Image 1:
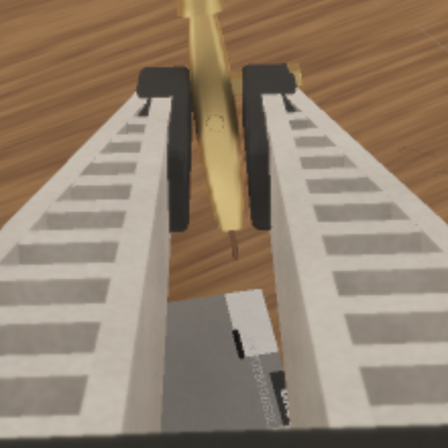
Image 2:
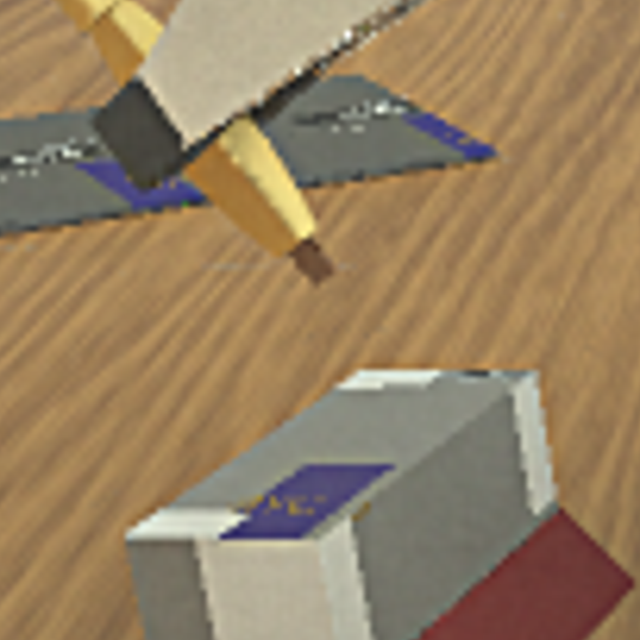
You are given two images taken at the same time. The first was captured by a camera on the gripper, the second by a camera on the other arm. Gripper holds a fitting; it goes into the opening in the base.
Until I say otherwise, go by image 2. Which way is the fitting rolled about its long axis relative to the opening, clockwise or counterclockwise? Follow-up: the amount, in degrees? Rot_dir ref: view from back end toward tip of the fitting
12 degrees clockwise
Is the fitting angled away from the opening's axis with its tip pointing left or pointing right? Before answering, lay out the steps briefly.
Tip at (327, 278)
30 mm back along its center line: (152, 66)
If it were straight, that would be at (278, 10)
The difference has a component of 136.1 px left
At about 9.26 px/mm, that's 136.1 / 9.26 = 14.7 mm
Its back end leans asin(14.7 / 30) = 29° that way, so its tip points right
Answer: right
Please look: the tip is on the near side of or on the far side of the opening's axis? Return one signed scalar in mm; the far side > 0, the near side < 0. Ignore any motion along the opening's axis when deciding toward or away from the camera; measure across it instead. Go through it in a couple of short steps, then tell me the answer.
Image 2: tip at (327, 278), opening at (403, 387)
Image 1: tip at (235, 253), opening at (238, 343)
Let g be the gap along the axis, d the offset away from image 2's camera, and s the offset to the right in image 2
s ≈ -6.0 mm
In image 2 it looks 13.2 mm out along the axis: 0.96 g + 0.29 d = 13.2
In image 1 it looks -2.8 mm across the axis (right is positive): 0.58 d + 0.81 s = -2.8
Solving: g = 12.7 mm, d = 3.6 mm
Answer: 3.6
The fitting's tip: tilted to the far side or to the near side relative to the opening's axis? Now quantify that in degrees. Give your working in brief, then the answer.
If it were straight, the fitting would be seen about 76° from end-on
It's seen about 88° from end-on
Its back end leans 88 - 76 = 12° to the far side, so its tip points to the near side
Answer: 12 degrees to the near side
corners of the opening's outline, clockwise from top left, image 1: (231, 329), (238, 328), (245, 358), (239, 359)
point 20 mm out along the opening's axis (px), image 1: (252, 265)
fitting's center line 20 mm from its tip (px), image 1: (217, 126)
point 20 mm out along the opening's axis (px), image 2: (371, 212)
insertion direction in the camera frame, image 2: [0.17, 0.96, 0.21]
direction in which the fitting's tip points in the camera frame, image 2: [0.64, 0.77, 0.02]
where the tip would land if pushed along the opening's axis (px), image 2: (347, 388)
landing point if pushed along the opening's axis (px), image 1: (227, 302)
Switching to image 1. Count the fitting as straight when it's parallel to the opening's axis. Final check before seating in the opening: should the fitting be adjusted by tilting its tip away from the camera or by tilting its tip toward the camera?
It should be adjusted by tilting its tip 27° away from the camera.
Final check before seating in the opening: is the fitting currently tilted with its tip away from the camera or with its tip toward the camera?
It is tilted with its tip 27° toward the camera.
